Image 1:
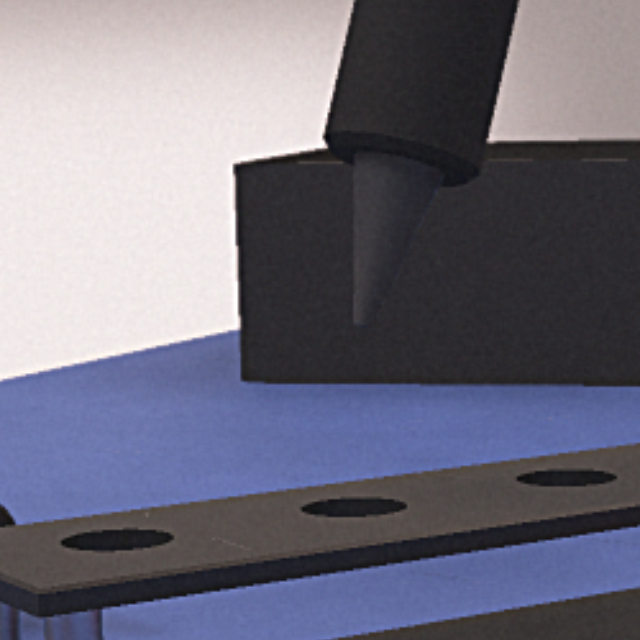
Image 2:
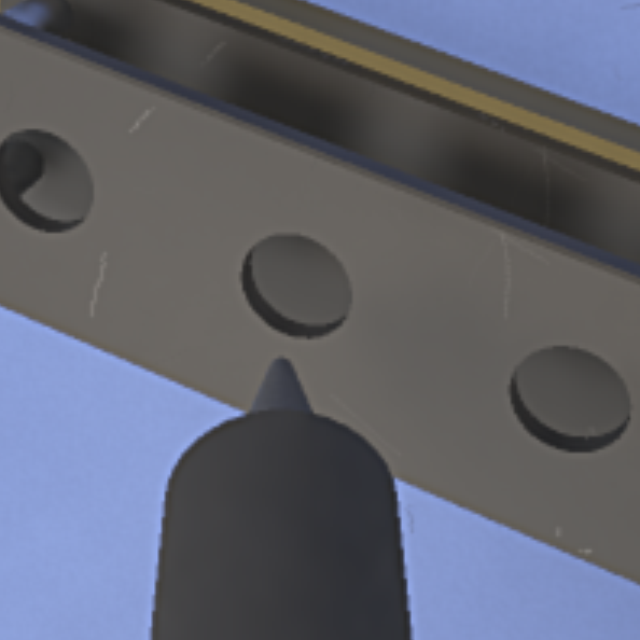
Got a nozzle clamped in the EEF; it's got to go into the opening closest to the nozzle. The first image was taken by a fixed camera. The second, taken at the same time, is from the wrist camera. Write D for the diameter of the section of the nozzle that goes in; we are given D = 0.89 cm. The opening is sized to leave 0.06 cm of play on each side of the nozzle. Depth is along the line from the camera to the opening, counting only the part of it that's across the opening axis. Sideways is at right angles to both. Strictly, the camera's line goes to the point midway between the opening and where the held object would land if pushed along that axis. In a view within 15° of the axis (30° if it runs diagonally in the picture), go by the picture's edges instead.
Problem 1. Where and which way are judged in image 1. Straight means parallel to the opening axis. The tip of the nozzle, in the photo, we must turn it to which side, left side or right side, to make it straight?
right
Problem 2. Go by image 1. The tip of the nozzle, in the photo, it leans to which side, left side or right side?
left
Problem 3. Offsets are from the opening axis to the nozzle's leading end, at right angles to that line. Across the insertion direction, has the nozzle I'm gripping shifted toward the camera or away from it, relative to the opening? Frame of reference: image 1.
It has shifted away from the camera.
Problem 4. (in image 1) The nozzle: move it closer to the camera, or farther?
Closer
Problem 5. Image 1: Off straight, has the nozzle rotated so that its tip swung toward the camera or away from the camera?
Toward the camera
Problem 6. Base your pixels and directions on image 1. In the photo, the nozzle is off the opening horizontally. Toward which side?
The right side
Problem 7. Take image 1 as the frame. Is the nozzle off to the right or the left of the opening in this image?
The right
